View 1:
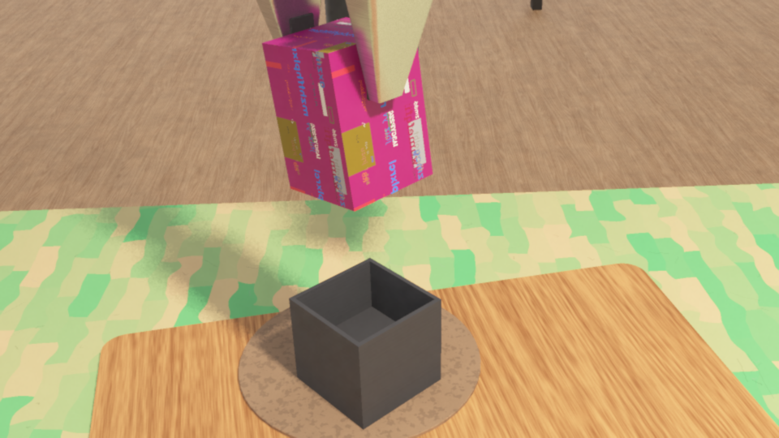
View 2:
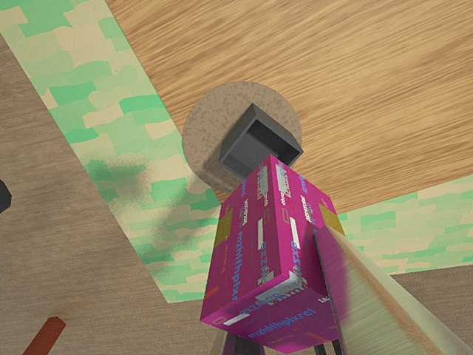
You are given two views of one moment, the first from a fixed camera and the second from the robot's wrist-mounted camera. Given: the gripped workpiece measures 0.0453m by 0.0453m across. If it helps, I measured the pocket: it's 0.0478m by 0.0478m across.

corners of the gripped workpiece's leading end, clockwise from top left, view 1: (290, 188), (366, 155), (432, 174), (354, 211)
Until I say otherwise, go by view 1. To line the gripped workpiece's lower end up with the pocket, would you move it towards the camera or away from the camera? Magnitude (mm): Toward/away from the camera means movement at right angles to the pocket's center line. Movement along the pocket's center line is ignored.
away, 2 mm
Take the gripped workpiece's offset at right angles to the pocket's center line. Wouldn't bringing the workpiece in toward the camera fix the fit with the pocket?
No
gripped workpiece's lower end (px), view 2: (273, 199)
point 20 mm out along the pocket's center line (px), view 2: (262, 168)
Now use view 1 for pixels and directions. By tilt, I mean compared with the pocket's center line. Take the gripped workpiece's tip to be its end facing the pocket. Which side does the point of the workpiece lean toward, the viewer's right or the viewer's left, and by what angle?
The viewer's right, 6°
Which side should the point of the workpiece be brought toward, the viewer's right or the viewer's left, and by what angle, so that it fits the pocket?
The viewer's left, 6°
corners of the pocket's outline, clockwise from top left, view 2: (256, 118), (300, 152), (263, 190), (221, 162)
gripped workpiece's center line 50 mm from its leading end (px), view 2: (280, 279)
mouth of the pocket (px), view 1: (364, 298)
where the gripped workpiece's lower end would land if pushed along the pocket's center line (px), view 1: (366, 301)
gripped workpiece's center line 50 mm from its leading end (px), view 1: (343, 72)
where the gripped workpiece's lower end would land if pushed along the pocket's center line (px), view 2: (262, 156)
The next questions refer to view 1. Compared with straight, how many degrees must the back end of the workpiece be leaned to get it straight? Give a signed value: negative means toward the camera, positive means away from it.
-6°
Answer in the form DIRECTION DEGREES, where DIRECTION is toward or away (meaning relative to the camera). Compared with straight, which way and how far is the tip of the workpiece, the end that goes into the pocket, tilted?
toward 6
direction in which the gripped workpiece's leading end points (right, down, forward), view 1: [0.13, 0.90, 0.41]
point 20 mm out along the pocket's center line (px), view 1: (362, 264)
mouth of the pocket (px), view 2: (260, 157)
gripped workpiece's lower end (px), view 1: (361, 181)
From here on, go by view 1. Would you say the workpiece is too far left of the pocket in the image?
No
